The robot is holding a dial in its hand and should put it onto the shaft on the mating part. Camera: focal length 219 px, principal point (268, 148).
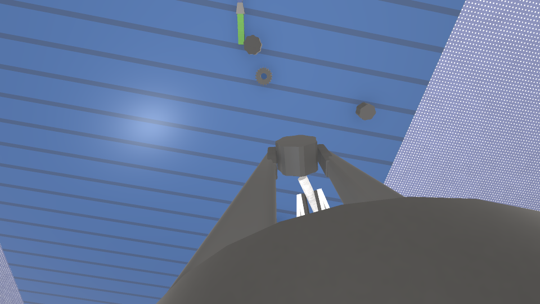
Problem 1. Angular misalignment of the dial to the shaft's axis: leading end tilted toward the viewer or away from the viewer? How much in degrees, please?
away, 4°

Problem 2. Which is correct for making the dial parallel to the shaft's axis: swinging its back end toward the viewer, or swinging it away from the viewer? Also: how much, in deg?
away, 4°

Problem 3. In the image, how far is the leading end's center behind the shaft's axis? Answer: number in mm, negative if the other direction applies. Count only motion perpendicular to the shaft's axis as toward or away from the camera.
1

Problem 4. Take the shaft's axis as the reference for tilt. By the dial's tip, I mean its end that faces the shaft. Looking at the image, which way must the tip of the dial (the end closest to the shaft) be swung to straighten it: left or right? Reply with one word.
right
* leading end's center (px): (297, 168)
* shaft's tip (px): (302, 177)
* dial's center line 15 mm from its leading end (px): (296, 146)
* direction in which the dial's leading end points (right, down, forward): [0.10, 0.95, 0.31]
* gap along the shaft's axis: 7 mm
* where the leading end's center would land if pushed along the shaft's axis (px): (302, 177)
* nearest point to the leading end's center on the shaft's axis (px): (298, 168)
